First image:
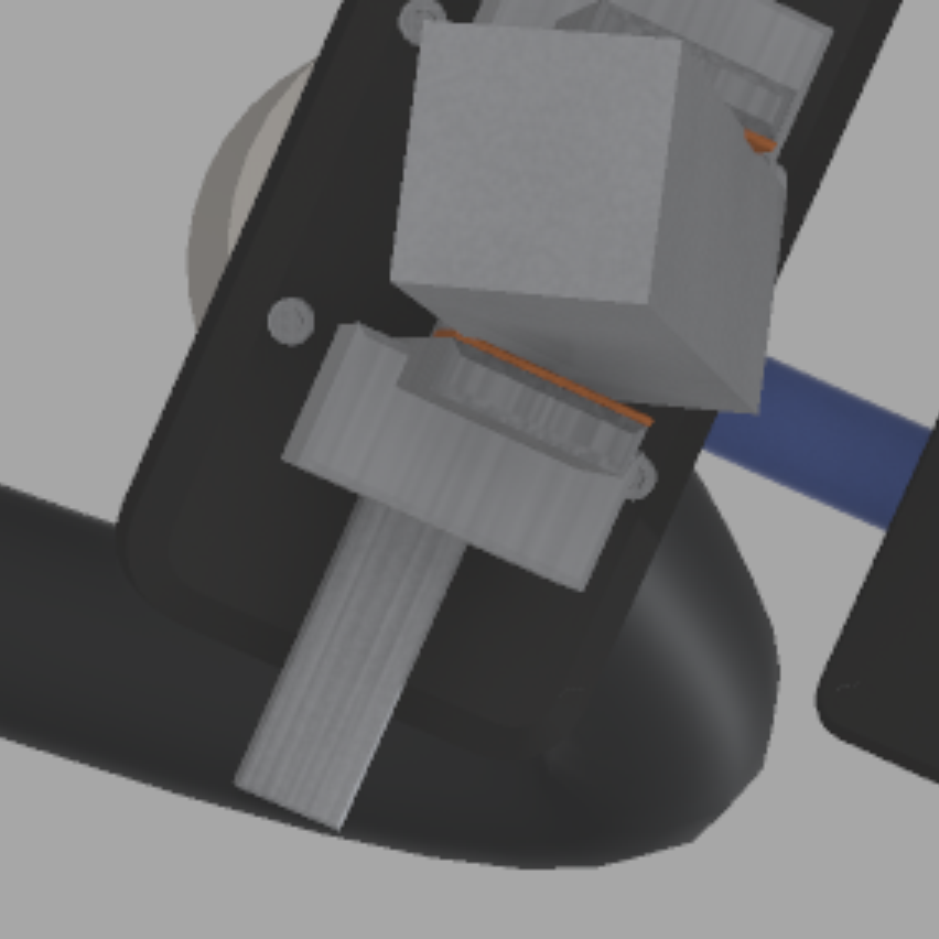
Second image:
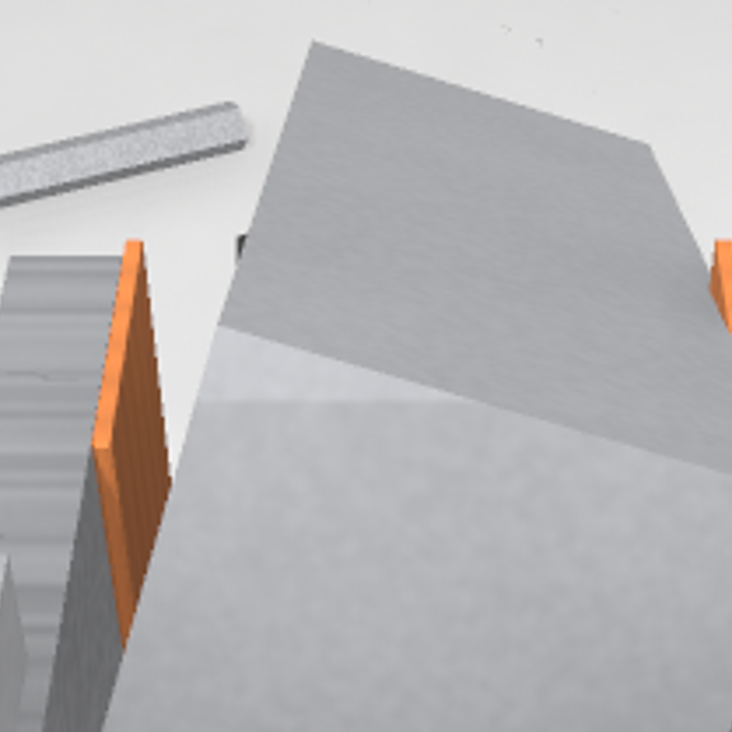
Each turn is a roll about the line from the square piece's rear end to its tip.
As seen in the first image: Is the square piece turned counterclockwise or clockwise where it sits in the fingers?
Counterclockwise

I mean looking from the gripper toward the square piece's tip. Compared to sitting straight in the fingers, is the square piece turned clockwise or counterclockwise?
Clockwise

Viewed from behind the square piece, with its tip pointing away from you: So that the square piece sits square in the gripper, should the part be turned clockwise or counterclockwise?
Counterclockwise

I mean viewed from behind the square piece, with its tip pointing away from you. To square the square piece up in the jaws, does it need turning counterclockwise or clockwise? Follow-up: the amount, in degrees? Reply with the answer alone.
Counterclockwise, 17.1 deg
